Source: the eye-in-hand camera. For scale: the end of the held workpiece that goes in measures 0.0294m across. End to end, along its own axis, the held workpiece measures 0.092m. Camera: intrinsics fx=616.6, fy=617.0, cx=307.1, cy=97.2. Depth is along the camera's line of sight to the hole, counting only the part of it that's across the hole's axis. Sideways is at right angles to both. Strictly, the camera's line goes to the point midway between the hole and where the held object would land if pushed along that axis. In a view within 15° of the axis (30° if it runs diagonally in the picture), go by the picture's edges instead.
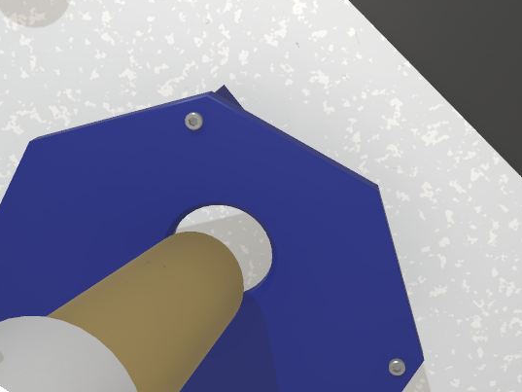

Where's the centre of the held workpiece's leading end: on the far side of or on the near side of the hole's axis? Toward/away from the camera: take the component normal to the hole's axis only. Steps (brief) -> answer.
Tip at (192, 283), hole at (219, 256)
Gap along the axis ≈ 11.6 mm
Pushed straight in, it lands at (202, 263)
Its miss has a component of 13.9 px to the far side
Scale that way ≈ 3.05 px/mm
Offset = 13.9 / 3.05 = 4.6 mm
Answer: far side

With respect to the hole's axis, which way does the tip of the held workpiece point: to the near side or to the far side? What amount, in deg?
far side, 8°

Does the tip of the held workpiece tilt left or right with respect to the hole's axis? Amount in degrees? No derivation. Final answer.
right, 9°

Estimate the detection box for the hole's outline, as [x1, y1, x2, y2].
[168, 207, 271, 303]

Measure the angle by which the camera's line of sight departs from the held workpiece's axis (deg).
27°

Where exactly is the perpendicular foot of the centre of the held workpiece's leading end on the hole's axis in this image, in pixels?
(210, 275)

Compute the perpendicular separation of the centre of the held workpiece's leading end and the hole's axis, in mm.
5.7 mm
